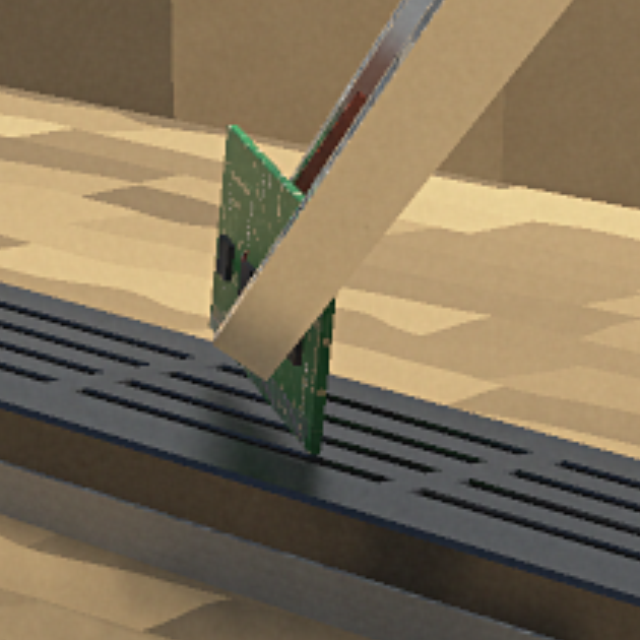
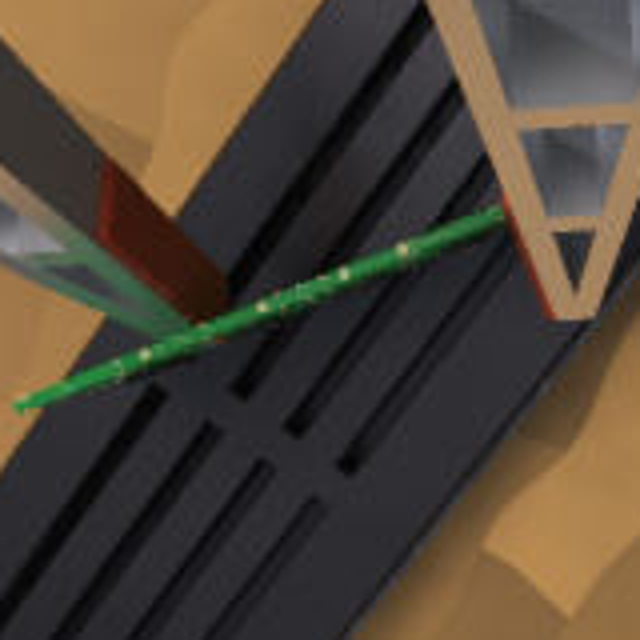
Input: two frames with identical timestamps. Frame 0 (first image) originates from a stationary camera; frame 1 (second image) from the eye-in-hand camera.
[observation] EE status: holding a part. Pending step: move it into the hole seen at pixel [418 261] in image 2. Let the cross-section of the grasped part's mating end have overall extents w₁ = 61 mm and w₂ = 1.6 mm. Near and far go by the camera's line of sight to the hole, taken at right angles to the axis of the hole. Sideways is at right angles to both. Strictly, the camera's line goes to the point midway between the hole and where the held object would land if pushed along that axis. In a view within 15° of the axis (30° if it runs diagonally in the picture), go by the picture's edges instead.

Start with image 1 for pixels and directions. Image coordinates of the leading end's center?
x=262, y=389
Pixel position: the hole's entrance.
x=272, y=424
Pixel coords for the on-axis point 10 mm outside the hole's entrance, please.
x=275, y=353
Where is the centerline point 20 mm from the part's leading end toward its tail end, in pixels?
x=275, y=250
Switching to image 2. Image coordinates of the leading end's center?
x=347, y=285
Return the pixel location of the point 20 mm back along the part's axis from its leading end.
x=300, y=297
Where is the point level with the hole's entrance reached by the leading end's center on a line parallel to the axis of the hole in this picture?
x=353, y=282
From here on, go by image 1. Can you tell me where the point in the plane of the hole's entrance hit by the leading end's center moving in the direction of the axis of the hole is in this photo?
x=261, y=408
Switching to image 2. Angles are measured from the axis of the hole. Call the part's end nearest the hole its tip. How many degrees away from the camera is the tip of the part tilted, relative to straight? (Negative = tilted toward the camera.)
3°
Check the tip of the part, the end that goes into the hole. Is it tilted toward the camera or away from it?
Away from it
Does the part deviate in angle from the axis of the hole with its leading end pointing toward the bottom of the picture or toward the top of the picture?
down
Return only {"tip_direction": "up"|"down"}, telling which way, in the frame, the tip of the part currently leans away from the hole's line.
{"tip_direction": "down"}
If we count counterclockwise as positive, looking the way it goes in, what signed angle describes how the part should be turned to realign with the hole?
29°
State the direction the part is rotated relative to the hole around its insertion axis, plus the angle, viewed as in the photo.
clockwise, 29°
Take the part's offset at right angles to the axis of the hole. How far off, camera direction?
9.3 mm too far from the camera.
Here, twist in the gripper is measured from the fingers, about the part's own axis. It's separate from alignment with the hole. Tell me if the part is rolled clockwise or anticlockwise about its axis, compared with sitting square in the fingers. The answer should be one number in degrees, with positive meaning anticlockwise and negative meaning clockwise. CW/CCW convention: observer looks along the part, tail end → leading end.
18
